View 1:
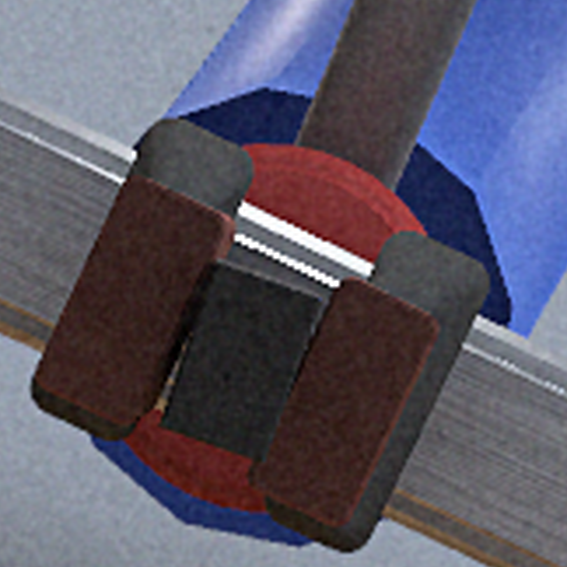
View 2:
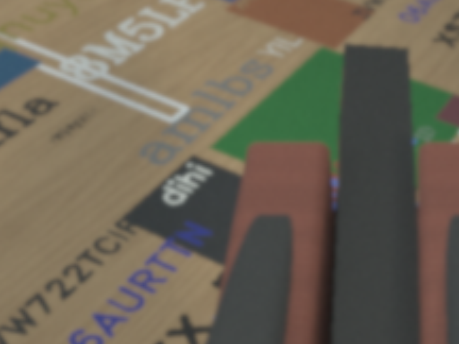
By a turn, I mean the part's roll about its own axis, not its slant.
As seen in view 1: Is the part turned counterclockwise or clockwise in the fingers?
Counterclockwise
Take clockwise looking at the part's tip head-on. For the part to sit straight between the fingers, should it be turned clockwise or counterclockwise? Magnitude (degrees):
Clockwise, 6°
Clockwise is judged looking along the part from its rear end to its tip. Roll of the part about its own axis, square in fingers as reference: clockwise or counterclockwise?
Clockwise
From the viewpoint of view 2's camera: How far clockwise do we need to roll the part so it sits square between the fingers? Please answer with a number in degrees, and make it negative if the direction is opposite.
-6
